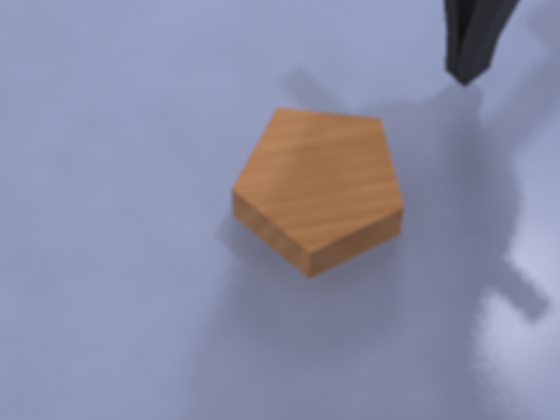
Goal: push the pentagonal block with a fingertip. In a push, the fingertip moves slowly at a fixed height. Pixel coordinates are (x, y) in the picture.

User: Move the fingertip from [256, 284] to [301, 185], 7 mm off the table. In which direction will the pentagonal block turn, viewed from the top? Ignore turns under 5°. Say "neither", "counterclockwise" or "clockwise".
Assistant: clockwise
